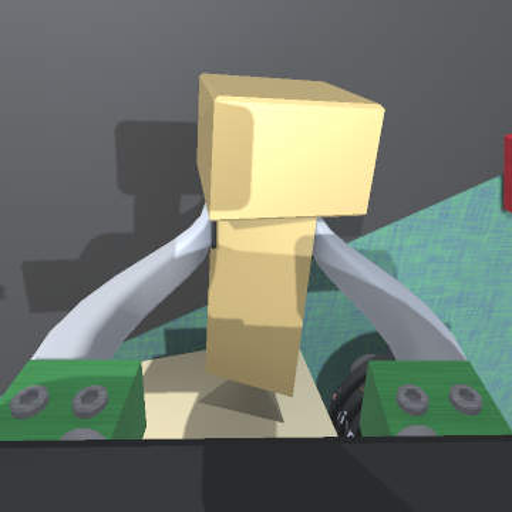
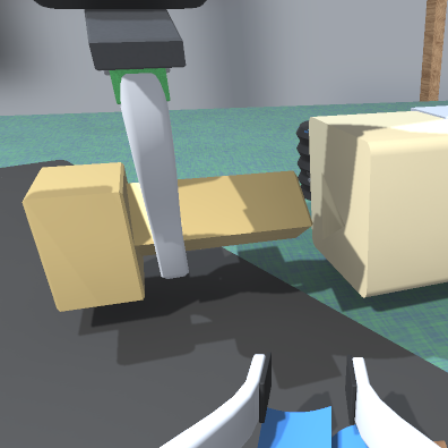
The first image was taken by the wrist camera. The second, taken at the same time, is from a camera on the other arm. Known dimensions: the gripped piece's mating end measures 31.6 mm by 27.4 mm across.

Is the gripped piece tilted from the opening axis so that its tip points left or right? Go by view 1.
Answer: Left

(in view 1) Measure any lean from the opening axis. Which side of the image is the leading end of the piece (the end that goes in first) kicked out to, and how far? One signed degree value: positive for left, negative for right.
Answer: 2°
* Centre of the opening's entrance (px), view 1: [248, 390]
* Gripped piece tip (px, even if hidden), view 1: [256, 367]
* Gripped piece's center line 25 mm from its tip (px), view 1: [261, 310]
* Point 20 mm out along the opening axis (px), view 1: [249, 348]
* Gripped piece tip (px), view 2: [302, 211]
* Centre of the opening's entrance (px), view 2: [329, 212]
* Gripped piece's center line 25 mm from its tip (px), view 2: [246, 217]
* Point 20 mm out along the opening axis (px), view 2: [286, 218]
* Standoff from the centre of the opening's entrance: 11.8 mm
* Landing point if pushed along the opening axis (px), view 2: [327, 208]
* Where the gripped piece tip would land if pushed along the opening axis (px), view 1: [255, 392]

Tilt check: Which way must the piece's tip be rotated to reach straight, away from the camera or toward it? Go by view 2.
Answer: The tip must be rotated 2° away from the camera.
